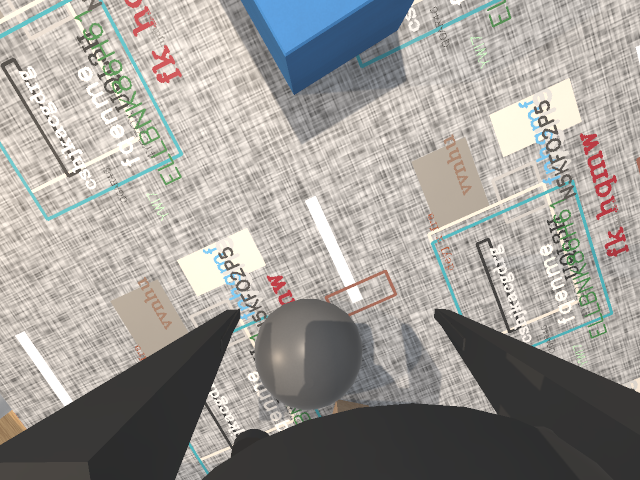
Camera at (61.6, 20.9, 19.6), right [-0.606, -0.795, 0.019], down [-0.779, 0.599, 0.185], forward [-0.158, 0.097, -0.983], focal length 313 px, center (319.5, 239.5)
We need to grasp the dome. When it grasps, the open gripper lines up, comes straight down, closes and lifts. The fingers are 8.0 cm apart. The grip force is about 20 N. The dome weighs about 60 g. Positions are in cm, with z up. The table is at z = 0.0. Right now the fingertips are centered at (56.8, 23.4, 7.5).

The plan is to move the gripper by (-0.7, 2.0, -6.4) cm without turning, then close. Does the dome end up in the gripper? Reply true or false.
false

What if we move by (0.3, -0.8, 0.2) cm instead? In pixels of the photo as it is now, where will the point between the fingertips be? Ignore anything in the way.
(350, 298)

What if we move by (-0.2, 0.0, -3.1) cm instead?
(335, 290)

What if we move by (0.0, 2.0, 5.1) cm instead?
(289, 440)
